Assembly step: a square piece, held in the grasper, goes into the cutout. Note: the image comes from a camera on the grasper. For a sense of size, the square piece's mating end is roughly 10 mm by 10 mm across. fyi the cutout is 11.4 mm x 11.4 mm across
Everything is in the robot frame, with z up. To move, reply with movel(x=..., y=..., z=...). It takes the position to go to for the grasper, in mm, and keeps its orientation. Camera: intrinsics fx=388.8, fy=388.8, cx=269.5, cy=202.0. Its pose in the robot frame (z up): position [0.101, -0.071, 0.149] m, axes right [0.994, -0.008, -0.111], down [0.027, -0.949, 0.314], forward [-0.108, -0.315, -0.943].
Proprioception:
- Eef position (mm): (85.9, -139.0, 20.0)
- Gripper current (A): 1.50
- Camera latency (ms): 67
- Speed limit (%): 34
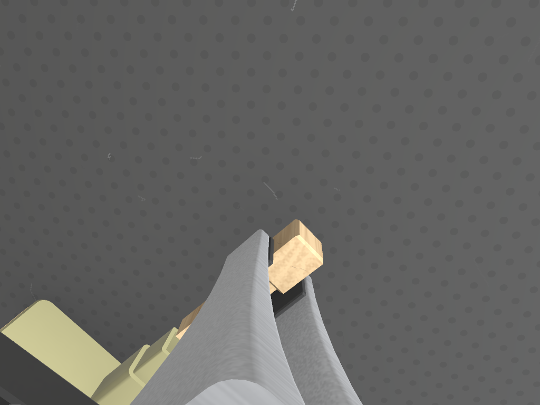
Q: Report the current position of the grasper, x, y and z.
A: (85.9, -139.0, 20.0)
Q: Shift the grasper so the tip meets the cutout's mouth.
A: movel(x=81.4, y=-148.1, z=17.2)
